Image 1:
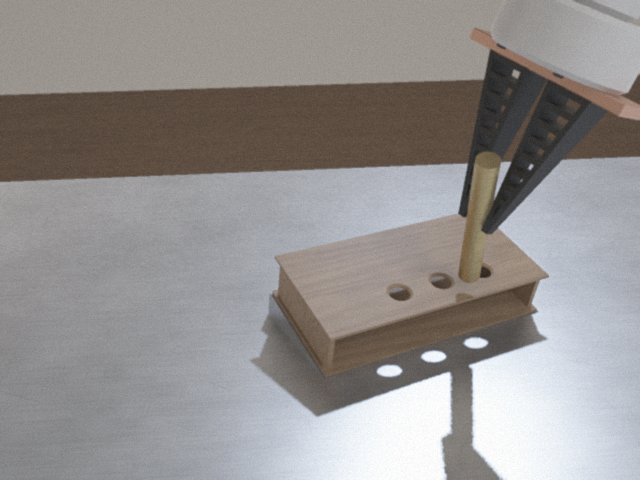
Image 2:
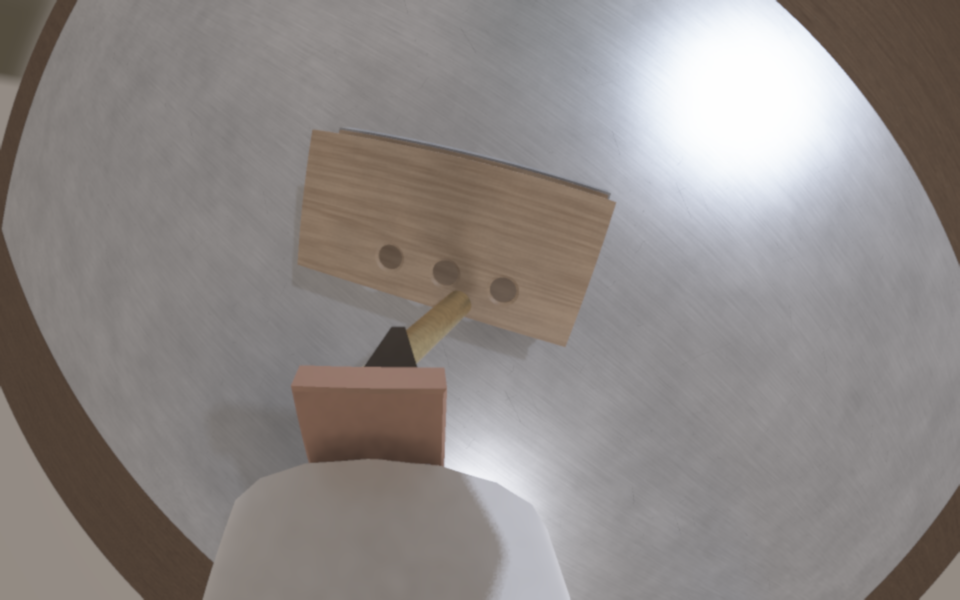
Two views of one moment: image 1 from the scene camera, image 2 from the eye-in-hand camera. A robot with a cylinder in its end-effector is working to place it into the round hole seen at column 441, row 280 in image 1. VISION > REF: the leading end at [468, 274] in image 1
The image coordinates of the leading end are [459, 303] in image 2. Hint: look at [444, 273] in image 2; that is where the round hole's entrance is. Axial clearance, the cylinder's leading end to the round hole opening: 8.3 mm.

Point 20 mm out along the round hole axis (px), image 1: [448, 253]
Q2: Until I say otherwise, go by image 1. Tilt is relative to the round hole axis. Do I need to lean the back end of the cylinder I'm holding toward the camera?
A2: No.
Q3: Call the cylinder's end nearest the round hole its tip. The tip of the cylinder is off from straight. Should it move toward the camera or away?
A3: toward
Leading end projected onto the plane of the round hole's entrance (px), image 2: [463, 296]
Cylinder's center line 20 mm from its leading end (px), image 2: [437, 322]
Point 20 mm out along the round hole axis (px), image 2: [431, 288]
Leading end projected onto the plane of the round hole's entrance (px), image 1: [465, 285]
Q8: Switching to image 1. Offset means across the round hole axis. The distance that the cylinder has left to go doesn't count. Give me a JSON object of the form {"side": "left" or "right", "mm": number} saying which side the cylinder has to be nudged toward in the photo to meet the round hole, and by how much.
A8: {"side": "left", "mm": 14}
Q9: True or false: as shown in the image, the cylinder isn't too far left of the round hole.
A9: True
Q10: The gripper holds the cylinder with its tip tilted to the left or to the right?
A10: The tip is tilted to the right.
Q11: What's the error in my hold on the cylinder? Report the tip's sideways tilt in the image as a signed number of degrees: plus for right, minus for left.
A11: 4°
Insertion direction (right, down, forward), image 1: [-0.09, 0.79, 0.60]
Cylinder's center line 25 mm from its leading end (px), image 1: [473, 245]
